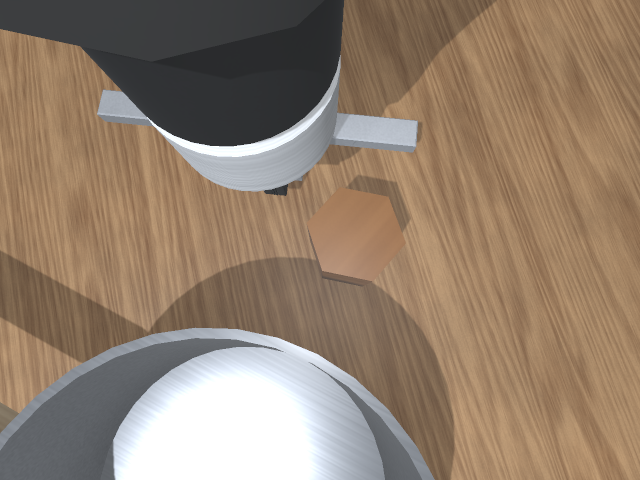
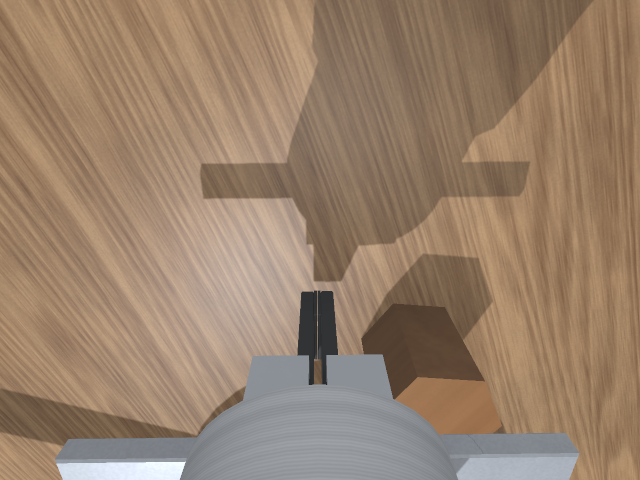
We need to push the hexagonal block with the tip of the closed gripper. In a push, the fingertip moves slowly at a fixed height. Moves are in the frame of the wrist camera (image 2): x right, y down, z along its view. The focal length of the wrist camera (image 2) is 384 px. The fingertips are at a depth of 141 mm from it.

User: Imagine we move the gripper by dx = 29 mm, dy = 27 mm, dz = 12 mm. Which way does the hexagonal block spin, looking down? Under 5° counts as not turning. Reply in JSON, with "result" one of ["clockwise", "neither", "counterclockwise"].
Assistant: {"result": "counterclockwise"}

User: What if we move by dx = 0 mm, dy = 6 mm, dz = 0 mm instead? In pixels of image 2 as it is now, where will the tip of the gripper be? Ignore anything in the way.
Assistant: [317, 327]

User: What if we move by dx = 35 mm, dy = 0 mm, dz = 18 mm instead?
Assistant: [402, 303]

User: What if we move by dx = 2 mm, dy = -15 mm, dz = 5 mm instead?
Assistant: [321, 269]
